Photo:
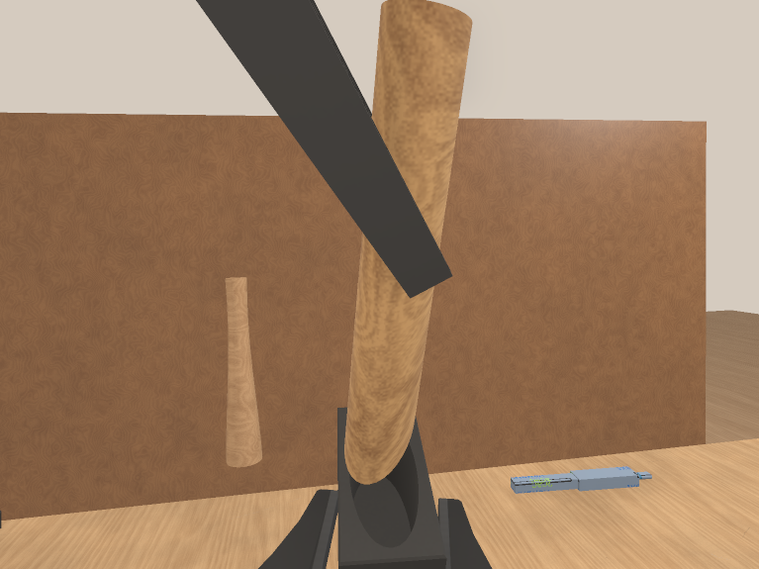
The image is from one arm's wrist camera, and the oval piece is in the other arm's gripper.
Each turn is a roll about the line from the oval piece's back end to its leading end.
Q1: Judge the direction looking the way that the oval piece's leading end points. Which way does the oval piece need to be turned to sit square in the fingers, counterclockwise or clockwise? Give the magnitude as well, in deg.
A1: 17° counterclockwise
